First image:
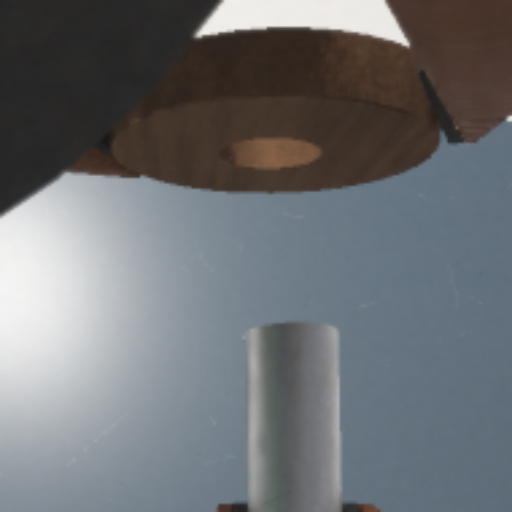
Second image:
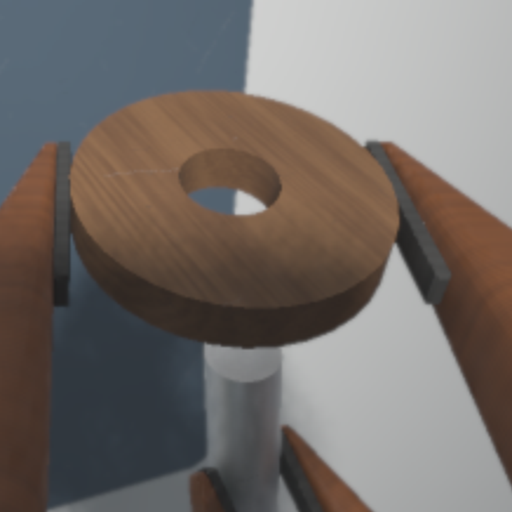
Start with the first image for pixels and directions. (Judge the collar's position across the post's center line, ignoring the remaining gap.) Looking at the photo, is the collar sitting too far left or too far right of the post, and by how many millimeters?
Too far left, 2.4 mm

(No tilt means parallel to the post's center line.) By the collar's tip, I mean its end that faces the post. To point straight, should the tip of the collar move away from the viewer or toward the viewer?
toward

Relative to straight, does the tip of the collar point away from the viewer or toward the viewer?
away

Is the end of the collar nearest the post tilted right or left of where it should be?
left

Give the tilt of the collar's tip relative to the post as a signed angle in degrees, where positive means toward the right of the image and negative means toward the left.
-3°

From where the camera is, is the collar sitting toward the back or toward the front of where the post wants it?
back
